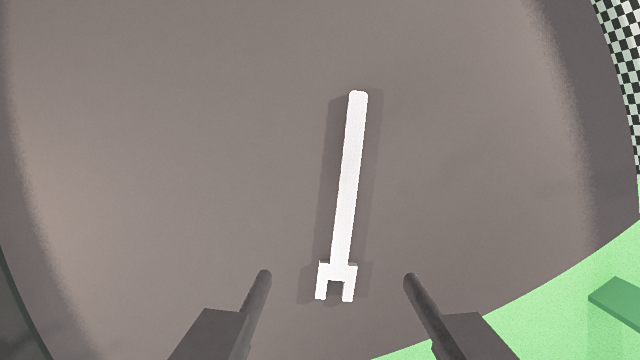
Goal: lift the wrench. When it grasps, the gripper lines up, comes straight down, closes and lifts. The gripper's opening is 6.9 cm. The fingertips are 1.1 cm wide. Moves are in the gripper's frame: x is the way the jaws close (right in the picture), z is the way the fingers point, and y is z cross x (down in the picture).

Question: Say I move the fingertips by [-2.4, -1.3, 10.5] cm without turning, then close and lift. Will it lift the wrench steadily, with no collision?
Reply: No.

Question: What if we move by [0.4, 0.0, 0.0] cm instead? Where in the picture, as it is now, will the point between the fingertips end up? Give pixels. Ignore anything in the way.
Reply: [346, 282]

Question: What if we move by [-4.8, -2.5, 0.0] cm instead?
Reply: [246, 232]
